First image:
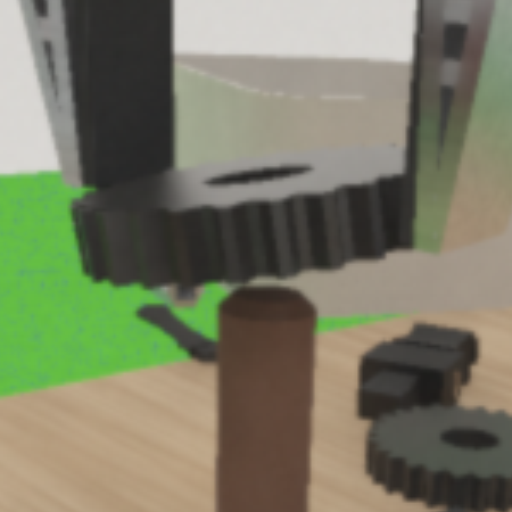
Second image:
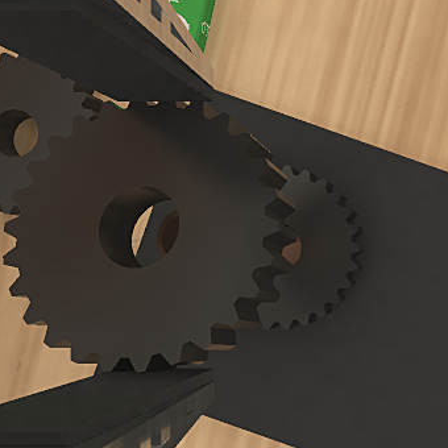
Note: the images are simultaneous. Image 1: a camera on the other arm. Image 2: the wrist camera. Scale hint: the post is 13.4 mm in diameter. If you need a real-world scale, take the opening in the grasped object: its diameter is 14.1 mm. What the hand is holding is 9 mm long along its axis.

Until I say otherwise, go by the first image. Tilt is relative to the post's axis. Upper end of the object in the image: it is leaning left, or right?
left

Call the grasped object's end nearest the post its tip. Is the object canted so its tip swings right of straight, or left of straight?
Right

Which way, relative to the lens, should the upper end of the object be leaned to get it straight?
Toward the lens
